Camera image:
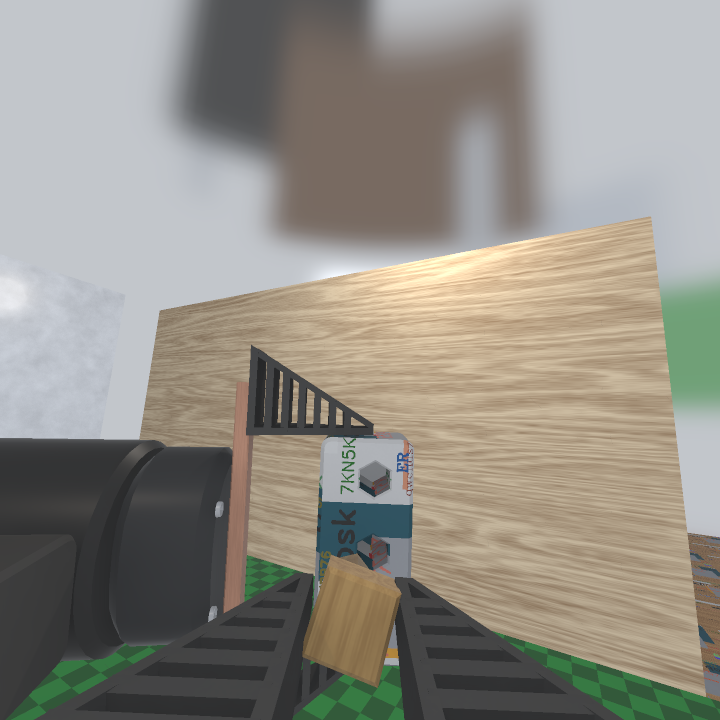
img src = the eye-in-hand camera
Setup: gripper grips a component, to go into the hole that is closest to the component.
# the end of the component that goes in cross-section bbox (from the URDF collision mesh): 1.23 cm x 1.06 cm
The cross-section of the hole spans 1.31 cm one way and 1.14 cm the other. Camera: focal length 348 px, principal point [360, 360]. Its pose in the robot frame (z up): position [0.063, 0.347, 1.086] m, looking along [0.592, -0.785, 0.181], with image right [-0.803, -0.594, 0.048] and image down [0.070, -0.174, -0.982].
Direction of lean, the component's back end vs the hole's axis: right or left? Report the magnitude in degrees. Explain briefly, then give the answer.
Tip at [351, 572]
30 mm back along its center line: [351, 598]
If it were straight, that would be at [348, 634]
The difference has a component of 3.4 px right
At about 3.87 px/mm, that's 3.4 / 3.87 = 0.9 mm
Its back end leans asin(0.9 / 30) = 2° that way, so its tip points left
Answer: right, 2°

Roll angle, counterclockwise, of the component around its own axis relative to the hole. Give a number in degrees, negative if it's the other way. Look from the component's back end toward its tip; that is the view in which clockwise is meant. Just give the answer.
-17

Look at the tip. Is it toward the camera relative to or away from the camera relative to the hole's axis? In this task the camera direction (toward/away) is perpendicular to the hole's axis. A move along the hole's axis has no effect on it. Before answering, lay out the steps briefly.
Tip at [351, 572], hole at [372, 553]
Gap along the axis ≈ 9.2 mm
Pushed straight in, it lands at [352, 559]
Its miss has a component of 5.9 px away from the camera
Scale that way ≈ 2.84 px/mm
Offset = 5.9 / 2.84 = 2.1 mm
Answer: away

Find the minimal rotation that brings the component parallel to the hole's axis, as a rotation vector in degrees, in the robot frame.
[-12, -9, -1]

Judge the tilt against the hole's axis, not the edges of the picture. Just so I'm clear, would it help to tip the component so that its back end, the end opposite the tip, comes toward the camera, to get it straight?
No

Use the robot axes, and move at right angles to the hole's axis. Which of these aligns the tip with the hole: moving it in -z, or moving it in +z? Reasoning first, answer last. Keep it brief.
Move right ≈ 7.5 mm, along [-0.80, -0.59, 0.05]
Move away from the camera ≈ -2.1 mm, along [0.02, -0.11, -0.99]
z: 7.5 × 0.05 + -2.1 × -0.99 = 2.5 mm
Answer: +z

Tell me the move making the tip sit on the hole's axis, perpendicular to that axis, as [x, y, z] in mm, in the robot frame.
[-6.1, -4.2, 2.5]
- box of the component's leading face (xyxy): [334, 553, 368, 592]
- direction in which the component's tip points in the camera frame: [-0.02, 0.35, 0.94]
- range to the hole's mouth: 14.7 cm
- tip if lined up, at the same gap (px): [373, 566]
